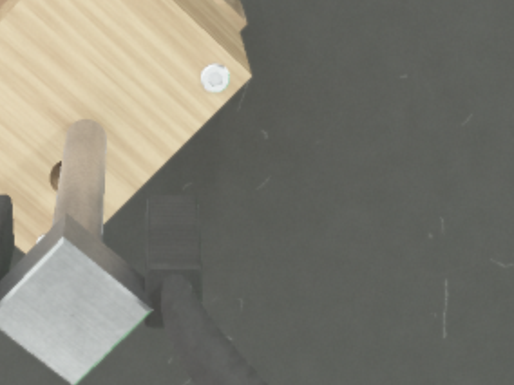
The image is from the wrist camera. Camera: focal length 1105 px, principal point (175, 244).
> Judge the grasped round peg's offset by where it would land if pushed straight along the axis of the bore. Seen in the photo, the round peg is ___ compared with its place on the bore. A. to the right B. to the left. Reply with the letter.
A
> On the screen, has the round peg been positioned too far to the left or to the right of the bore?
It has been positioned too far to the right.
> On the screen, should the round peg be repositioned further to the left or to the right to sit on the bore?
It should be repositioned further to the left.
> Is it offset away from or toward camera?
Toward
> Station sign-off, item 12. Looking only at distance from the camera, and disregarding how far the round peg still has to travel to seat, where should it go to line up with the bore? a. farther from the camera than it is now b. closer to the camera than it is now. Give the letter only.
a
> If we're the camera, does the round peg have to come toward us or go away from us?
away from us
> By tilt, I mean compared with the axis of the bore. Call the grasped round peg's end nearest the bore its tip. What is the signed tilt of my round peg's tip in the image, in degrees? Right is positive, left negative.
-2°
